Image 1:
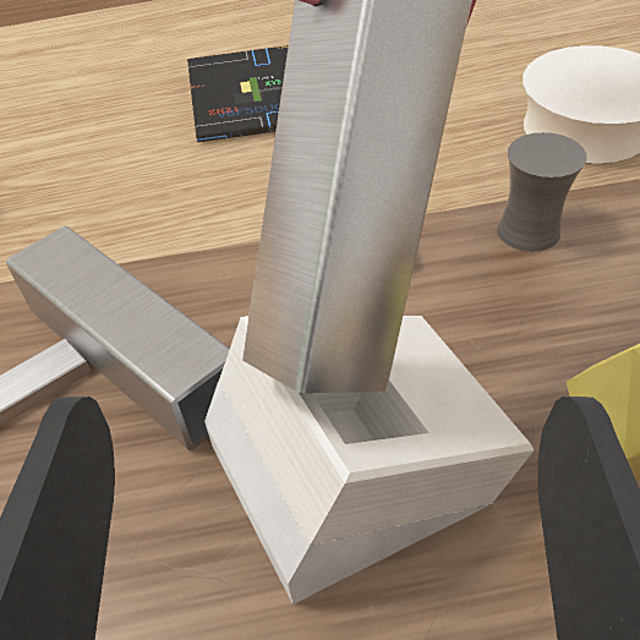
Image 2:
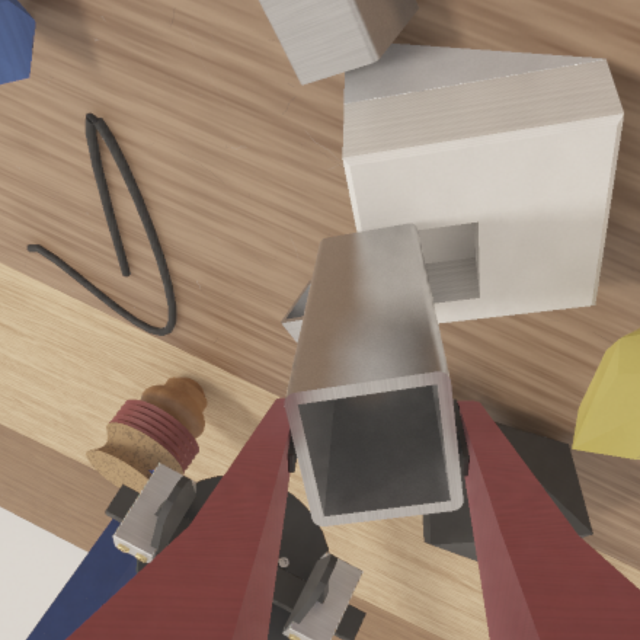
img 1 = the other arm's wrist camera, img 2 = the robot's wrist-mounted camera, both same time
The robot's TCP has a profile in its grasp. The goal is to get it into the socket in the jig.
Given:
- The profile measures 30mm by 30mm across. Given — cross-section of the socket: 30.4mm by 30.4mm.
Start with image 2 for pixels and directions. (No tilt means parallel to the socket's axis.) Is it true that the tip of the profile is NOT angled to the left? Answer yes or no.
no

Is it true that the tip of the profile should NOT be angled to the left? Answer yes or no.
yes

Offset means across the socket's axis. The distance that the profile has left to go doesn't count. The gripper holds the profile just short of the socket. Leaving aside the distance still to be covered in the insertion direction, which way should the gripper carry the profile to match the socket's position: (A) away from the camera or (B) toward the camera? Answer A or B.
A

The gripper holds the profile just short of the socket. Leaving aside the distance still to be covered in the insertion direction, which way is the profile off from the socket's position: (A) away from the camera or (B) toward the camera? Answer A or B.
B

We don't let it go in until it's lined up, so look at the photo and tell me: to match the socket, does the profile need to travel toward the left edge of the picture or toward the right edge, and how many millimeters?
Toward the right edge, 17.7 mm

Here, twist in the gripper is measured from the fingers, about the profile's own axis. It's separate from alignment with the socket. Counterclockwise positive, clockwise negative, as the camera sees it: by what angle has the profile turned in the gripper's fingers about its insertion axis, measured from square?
10°

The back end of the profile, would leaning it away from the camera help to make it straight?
Yes

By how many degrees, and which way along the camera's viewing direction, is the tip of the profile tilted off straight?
25° away from the camera

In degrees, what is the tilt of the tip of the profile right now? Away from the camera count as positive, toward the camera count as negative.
+25°
